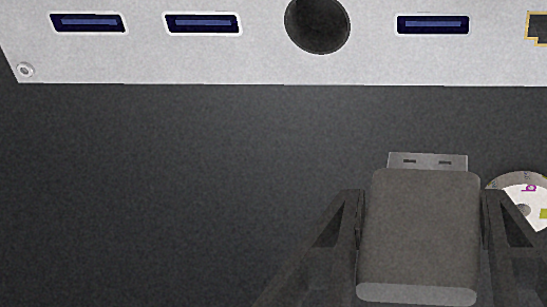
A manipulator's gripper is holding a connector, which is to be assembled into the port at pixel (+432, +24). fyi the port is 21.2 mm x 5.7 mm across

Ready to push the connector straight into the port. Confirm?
No. Tilt the connector's back end 3° right and 7° closer to the camera, pivoting on its tip. Shift the connector 1.2 mm right and 20.2 mm closer to the camera. Then guide it straight in.
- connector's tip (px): (428, 159)
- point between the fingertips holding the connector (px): (422, 200)
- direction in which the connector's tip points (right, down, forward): [0.07, -0.70, 0.71]
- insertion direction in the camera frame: [0.01, -0.62, 0.78]
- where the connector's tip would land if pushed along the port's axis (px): (428, 85)
